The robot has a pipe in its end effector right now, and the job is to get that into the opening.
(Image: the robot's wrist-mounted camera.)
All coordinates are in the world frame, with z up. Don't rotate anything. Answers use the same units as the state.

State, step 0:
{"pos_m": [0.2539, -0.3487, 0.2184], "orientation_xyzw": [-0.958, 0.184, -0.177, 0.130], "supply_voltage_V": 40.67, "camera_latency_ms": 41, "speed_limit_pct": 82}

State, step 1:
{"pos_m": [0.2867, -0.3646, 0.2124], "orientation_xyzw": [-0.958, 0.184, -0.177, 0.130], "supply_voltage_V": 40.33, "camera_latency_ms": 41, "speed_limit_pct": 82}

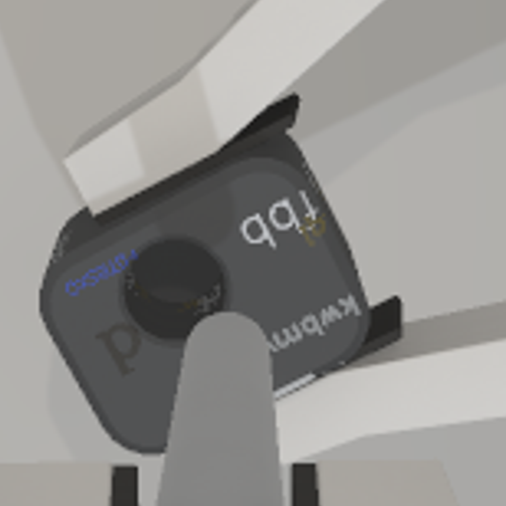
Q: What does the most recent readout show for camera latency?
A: 41 ms
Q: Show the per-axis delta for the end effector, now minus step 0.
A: [0.0328, -0.0159, -0.0060]
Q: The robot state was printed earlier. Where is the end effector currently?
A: [0.2867, -0.3646, 0.2124]
